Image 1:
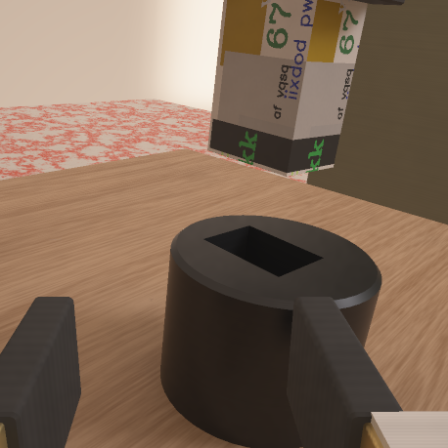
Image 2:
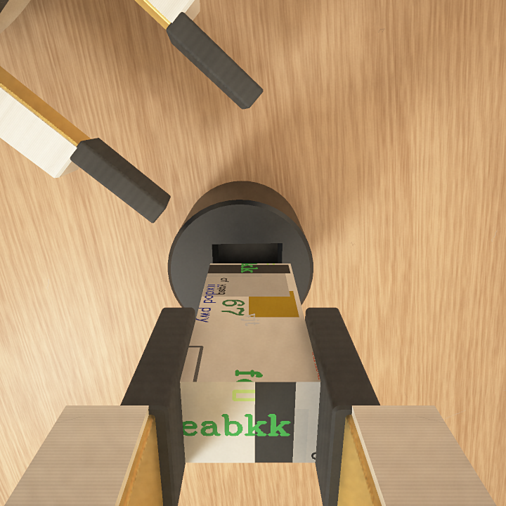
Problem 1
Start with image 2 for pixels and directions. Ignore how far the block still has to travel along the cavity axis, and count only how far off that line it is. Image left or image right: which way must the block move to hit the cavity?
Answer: Image left
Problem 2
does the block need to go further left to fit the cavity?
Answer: yes
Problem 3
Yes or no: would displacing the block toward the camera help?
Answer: No
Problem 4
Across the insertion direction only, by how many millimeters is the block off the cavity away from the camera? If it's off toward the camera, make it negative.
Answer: -2.1 mm
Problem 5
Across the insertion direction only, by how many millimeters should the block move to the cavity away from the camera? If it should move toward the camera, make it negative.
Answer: +2.1 mm
